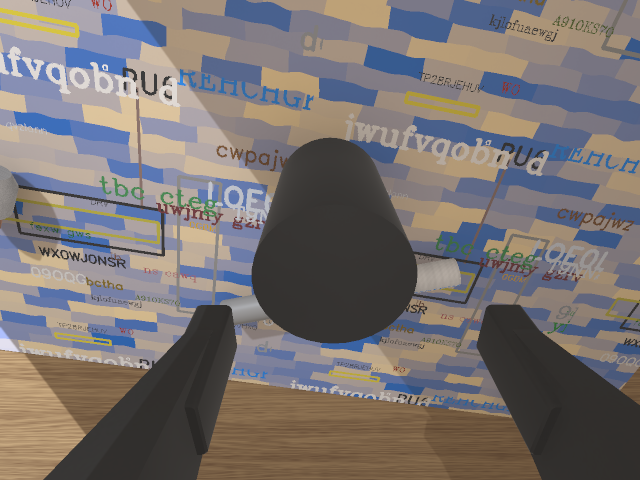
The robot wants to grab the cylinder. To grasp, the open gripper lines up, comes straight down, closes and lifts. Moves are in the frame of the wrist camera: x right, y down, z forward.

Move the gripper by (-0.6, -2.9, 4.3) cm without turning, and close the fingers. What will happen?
It's held firmly, and lifts cleanly.

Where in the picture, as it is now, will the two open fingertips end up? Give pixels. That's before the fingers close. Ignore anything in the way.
(243, 231) and (419, 230)

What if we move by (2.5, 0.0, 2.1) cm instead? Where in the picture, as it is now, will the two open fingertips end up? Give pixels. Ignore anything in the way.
(320, 312) and (525, 312)
